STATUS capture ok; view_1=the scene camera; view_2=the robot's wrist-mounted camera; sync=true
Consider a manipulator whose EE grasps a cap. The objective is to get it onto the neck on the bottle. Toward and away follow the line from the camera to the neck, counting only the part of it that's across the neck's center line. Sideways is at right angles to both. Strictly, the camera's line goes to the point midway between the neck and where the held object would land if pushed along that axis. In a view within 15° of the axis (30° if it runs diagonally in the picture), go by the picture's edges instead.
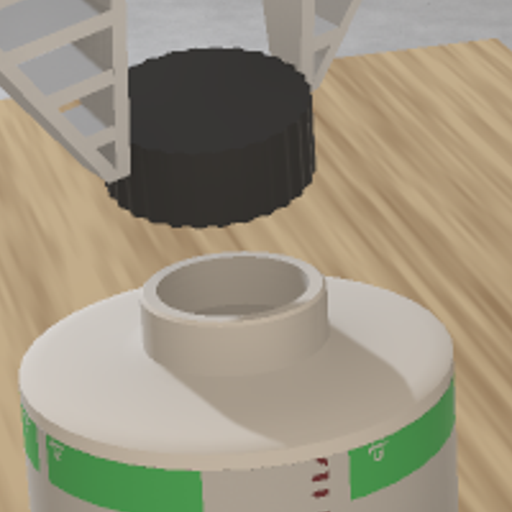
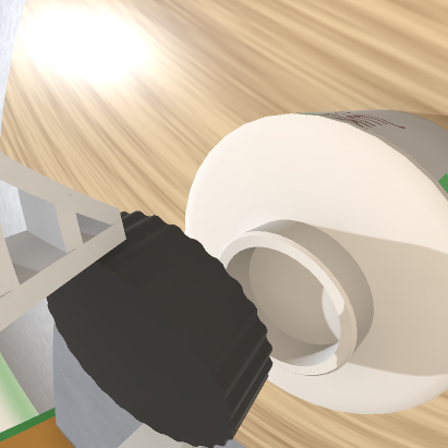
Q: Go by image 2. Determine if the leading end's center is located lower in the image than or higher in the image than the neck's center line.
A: Higher

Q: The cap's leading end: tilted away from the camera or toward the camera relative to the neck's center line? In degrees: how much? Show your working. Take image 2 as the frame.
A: If it were straight, the cap would be seen about 57° from end-on
It's seen about 55° from end-on
Its rear end leans 57 - 55 = 2° toward the camera, so its leading end points away from the camera
So: Away, 2 deg

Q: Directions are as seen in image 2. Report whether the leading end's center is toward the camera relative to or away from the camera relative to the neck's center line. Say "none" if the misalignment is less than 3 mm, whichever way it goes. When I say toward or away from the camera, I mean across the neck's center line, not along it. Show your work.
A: Image 2: leading end at (174, 312), neck at (277, 310)
Image 1: leading end at (210, 171), neck at (233, 285)
Let g be the gap along the axis, d the offset away from image 2's camera, and s the offset downward in image 2
s ≈ -10.1 mm
In image 2 it looks 16.5 mm out along the axis: 0.7 g + 0.71 d + 0.06 s = 16.5
In image 1 it looks -3.0 mm across the axis (right is positive): -0.97 d - 0.24 s = -3.0
Solving: g = 18.8 mm, d = 5.6 mm
So: Away

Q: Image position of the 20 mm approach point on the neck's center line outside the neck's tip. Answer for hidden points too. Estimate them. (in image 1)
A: (227, 184)

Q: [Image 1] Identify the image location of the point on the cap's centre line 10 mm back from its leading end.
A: (206, 125)

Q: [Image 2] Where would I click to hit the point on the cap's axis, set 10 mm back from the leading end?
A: (143, 341)

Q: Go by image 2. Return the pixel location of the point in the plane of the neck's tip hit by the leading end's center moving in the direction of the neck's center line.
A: (234, 280)

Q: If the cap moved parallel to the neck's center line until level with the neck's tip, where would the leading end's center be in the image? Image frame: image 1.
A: (216, 263)

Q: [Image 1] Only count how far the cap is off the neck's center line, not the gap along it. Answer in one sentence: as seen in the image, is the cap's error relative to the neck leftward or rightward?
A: Its error is leftward.

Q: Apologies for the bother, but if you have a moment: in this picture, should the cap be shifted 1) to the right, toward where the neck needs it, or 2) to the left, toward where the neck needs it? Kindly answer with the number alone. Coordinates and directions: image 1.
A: 1
